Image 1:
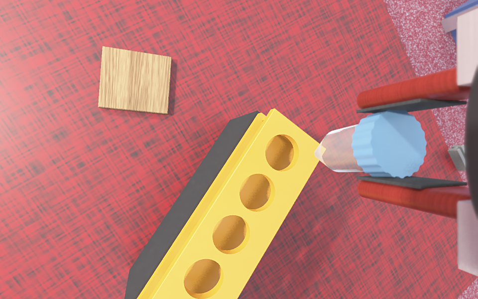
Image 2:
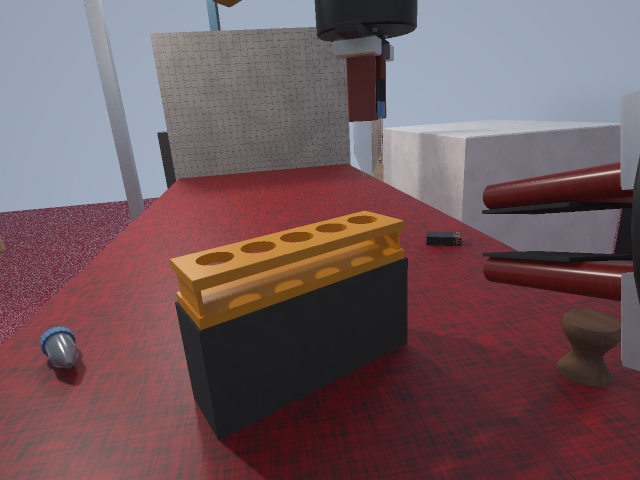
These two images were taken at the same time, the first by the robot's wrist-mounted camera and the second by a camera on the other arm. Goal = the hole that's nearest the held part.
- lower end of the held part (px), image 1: (318, 153)
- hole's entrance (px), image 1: (282, 152)
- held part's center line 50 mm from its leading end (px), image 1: (386, 144)
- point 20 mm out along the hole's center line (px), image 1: (296, 153)
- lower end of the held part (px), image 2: (367, 177)
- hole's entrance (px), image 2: (362, 219)
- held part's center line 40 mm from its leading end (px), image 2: (367, 125)
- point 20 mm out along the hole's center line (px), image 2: (361, 196)
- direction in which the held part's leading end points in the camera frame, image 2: [0.03, 0.97, 0.23]
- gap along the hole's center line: 35.2 mm
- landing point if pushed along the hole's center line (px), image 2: (368, 219)
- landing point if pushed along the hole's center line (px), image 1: (289, 152)
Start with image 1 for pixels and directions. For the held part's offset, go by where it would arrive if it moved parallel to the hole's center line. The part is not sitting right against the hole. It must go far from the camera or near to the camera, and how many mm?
Near to the camera, by 5.6 mm.
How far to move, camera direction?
5.6 mm toward the camera.
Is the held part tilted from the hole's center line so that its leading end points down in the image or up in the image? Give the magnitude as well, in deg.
down, 5 degrees
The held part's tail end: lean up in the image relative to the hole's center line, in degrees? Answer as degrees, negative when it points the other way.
5
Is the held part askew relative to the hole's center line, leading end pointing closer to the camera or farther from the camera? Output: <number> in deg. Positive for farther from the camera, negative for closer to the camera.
0
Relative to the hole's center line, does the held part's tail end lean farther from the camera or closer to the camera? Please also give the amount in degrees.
0 degrees
